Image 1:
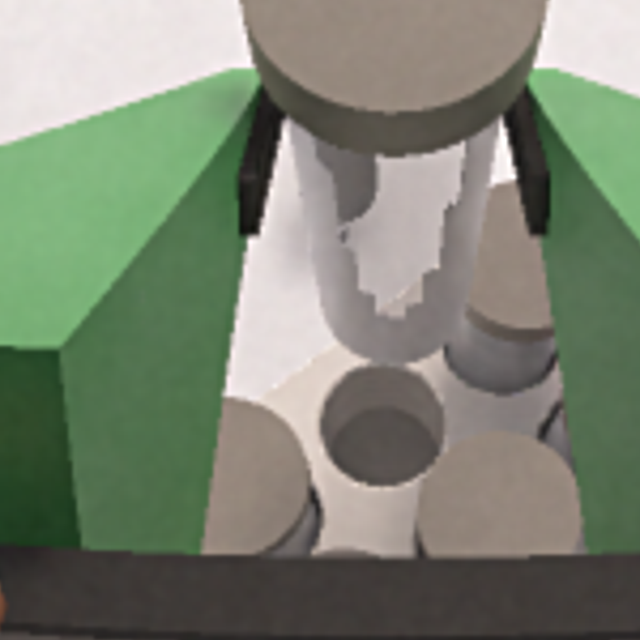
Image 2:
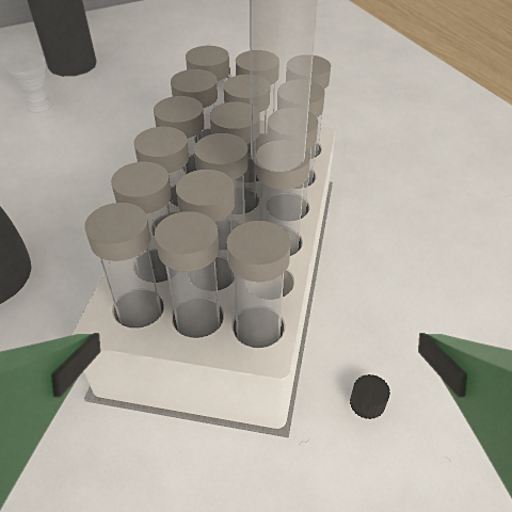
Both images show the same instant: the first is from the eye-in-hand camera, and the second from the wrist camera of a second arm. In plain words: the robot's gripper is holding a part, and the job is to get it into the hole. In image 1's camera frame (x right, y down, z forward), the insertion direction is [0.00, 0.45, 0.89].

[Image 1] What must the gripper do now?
Shift the part 2.2 mm left and 5.2 mm toward the bottom of the picture. Then push it straight in.
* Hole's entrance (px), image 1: (382, 425)
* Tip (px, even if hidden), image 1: (393, 294)
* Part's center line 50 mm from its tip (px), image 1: (393, 178)
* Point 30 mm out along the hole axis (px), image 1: (381, 395)
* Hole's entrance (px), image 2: (269, 280)
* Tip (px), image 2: (277, 157)
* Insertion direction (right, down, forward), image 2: [0.00, 0.64, 0.77]
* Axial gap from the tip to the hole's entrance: 79.7 mm
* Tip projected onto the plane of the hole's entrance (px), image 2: (273, 288)
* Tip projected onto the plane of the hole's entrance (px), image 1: (393, 399)
